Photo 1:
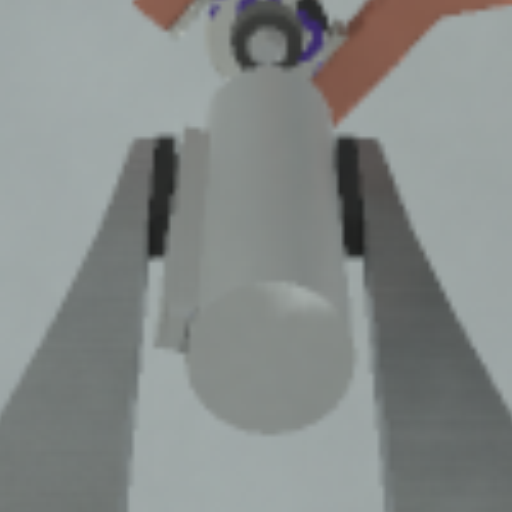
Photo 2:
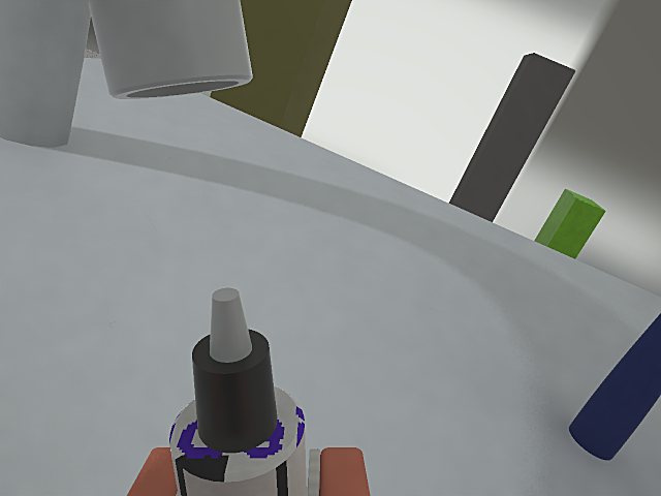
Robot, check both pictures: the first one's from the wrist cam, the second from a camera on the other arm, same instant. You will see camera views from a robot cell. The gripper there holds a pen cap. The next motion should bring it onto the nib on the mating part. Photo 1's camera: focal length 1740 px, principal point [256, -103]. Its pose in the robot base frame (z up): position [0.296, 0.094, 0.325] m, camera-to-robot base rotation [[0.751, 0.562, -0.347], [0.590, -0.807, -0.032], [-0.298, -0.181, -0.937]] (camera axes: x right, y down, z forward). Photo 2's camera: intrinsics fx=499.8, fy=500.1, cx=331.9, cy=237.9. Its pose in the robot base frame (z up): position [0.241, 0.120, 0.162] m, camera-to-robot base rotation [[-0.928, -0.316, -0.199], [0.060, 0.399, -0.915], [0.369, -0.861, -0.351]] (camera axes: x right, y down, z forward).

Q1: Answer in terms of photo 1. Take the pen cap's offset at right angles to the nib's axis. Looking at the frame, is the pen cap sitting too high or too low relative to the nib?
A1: Too low
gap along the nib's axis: 19.9 mm
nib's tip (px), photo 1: [268, 53]
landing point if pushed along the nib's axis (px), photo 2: [205, 277]
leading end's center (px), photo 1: [268, 125]
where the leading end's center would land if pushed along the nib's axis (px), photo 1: [266, 95]
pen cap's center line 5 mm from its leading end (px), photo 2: [172, 33]
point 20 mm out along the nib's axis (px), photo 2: [205, 93]
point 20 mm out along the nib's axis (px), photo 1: [269, 79]
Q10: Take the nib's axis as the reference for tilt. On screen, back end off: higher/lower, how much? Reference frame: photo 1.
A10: Lower, 13°
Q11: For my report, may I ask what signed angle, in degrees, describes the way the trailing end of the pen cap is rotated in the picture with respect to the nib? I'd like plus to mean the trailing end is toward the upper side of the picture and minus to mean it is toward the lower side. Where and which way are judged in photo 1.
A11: -13°
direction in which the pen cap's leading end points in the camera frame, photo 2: [0.14, 0.96, 0.23]
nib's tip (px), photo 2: [225, 294]
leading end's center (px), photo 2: [184, 89]
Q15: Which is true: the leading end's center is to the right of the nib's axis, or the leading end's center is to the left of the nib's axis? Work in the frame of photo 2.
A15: left
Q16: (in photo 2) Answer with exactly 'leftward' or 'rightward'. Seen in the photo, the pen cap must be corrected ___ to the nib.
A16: rightward
